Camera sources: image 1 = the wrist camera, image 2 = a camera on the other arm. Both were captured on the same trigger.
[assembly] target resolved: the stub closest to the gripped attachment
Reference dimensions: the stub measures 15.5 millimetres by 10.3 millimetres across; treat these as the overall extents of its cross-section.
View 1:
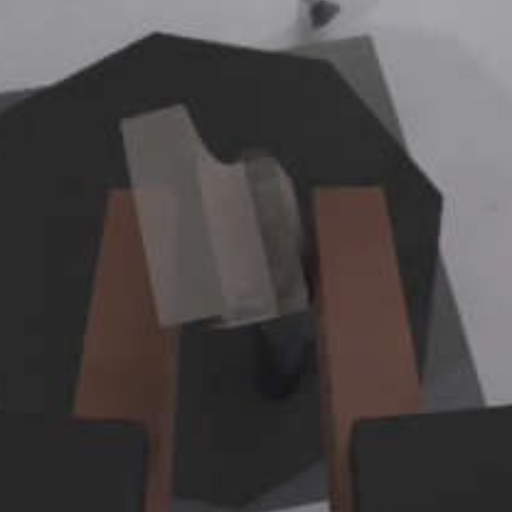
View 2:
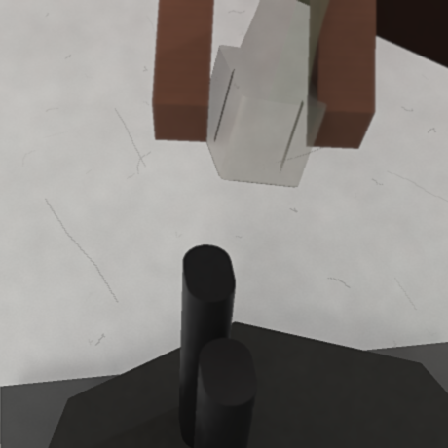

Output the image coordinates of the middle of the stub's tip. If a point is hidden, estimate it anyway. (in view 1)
(286, 306)
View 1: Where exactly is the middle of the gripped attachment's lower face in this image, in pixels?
(257, 251)
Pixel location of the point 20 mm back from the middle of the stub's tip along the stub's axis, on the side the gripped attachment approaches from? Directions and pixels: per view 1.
(291, 273)
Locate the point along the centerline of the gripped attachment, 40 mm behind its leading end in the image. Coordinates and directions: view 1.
(182, 219)
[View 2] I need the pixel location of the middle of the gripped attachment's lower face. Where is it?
(247, 154)
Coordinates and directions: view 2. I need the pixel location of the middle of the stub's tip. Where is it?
(208, 272)
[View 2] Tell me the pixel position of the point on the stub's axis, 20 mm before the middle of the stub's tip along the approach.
(213, 202)
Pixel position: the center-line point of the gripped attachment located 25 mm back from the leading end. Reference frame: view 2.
(290, 12)
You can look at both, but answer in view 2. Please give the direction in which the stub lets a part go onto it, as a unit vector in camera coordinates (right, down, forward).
[-0.01, 0.57, 0.82]
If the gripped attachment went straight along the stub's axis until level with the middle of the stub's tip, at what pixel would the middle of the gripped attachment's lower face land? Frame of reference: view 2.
(234, 272)
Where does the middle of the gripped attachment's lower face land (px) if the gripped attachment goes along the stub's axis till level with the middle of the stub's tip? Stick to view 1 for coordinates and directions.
(255, 309)
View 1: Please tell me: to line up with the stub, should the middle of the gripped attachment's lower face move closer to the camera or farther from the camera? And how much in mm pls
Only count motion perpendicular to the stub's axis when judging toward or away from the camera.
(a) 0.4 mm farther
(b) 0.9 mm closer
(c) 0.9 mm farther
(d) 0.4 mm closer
c
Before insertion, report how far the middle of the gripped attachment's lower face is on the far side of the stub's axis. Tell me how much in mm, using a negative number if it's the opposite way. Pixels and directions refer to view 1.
-0.9
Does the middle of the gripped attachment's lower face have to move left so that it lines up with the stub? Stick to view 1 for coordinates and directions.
No
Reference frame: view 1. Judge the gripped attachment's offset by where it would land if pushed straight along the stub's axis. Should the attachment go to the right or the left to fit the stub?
It should go to the right.
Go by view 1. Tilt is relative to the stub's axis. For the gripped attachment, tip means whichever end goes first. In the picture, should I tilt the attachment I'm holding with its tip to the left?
Yes
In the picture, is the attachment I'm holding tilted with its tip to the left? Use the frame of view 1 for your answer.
No
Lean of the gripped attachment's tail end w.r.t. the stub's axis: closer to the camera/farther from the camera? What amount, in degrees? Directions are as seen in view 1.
Closer, 15°
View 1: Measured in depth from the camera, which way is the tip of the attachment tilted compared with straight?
Away from the camera
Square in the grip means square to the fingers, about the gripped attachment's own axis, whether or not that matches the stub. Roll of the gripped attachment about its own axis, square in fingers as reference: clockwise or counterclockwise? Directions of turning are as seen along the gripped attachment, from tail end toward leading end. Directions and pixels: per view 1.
Counterclockwise
